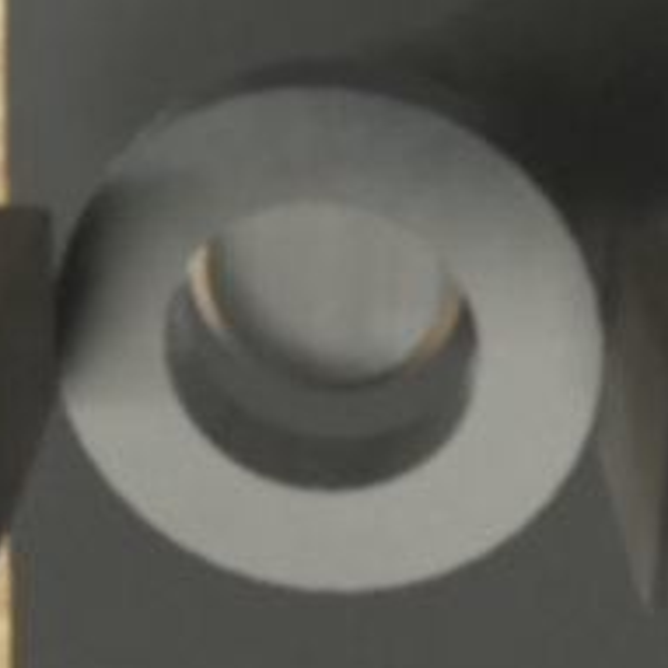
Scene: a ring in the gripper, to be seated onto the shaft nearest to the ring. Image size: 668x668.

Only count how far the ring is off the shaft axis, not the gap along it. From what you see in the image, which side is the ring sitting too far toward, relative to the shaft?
The right

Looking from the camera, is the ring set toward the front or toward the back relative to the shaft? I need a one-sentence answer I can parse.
It is set toward the back.

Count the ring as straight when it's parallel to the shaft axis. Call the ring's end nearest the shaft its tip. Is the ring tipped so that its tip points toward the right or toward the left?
Its tip points toward the left.

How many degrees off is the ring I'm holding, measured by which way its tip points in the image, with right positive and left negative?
-2°
